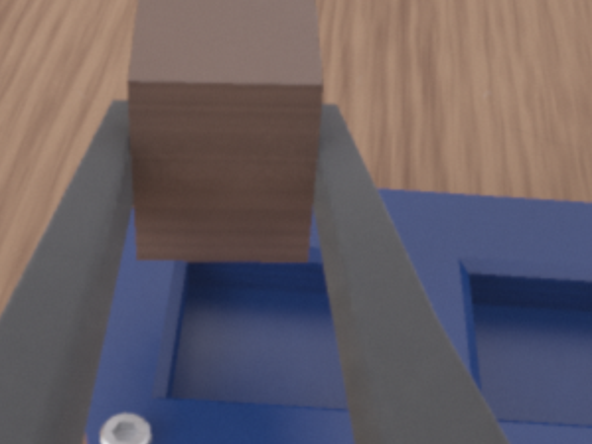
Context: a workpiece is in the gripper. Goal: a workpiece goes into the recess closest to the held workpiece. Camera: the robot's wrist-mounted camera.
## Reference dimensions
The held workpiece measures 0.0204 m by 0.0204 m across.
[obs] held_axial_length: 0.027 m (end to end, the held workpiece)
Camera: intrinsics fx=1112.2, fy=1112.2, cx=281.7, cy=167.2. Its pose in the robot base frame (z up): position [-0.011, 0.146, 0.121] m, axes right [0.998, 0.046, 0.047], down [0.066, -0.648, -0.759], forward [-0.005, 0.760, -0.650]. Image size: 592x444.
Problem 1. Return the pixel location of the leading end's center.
[223, 204]
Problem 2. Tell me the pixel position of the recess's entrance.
[272, 319]
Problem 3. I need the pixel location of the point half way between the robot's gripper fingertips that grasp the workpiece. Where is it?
[224, 129]
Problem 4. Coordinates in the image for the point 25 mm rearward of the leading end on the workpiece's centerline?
[226, 39]
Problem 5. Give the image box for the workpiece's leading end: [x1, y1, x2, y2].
[136, 151, 307, 263]
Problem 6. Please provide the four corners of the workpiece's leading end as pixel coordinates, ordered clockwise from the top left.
[147, 151], [300, 153], [307, 263], [136, 261]
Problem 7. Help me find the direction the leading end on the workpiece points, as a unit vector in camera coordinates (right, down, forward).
[-0.05, 0.76, 0.65]
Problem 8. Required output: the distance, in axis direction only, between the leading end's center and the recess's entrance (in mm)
17 mm
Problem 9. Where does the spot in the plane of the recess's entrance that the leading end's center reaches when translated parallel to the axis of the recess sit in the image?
[222, 296]
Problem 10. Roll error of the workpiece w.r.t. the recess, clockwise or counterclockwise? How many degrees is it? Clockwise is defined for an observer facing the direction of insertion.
Counterclockwise, 4.3 deg
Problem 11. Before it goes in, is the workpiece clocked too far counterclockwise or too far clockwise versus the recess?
counterclockwise
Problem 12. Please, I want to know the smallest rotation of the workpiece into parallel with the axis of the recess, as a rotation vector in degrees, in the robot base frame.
[0, 0, 0]
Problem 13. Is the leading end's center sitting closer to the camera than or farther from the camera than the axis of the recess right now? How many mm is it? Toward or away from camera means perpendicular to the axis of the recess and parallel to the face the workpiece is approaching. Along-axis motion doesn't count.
Farther, 4 mm
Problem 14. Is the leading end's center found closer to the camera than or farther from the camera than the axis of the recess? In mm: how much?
Farther, 4 mm
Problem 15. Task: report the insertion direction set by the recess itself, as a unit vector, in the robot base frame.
[0.00, 0.00, -1.00]
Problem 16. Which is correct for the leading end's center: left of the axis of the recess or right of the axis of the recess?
Left
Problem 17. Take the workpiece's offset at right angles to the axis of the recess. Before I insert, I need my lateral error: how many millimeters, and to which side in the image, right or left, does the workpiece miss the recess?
7 mm, left
